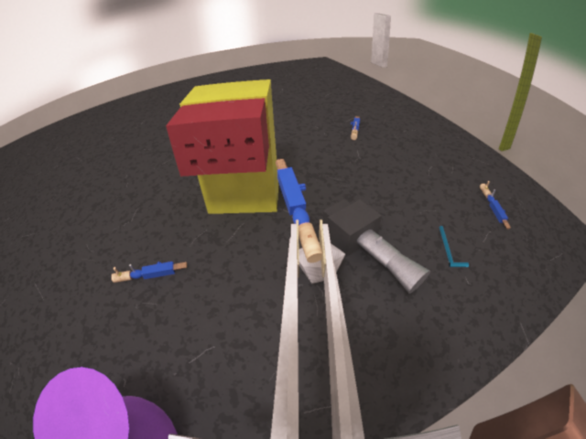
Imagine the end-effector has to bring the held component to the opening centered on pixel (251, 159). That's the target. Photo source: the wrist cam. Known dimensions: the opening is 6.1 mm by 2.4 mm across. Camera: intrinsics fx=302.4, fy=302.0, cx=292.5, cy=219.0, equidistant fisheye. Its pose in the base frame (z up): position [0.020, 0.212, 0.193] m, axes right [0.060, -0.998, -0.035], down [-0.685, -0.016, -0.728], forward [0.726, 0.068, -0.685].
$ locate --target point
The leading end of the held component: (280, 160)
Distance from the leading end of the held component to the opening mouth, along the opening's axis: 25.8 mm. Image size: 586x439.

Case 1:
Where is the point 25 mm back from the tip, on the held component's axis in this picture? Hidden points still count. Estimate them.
(290, 189)

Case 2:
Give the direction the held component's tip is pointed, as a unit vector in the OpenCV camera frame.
[-0.25, -0.75, 0.61]

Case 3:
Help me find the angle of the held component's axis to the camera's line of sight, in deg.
41°

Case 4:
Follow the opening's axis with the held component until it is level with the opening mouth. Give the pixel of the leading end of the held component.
(281, 140)

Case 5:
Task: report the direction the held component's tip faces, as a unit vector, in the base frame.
[0.94, 0.31, 0.14]

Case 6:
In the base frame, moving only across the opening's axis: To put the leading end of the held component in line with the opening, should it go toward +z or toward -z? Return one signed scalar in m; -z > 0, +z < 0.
0.0141

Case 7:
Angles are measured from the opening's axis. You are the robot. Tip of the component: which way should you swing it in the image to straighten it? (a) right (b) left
a

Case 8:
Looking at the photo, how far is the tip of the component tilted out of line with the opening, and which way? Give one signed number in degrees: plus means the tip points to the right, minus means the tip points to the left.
-16°

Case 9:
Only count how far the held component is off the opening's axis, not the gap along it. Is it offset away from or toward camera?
Toward

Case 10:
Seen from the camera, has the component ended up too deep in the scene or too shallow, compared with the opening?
Too shallow

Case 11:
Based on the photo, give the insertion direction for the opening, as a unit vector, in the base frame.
[1.00, 0.06, 0.00]

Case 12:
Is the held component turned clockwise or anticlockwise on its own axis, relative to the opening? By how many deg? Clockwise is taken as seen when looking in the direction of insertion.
Unclear from this view: somewhere between 23° clockwise and 11° anticlockwise. I'd look again from closer, or from another side.

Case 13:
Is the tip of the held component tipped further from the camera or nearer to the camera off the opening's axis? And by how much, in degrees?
nearer, 5°
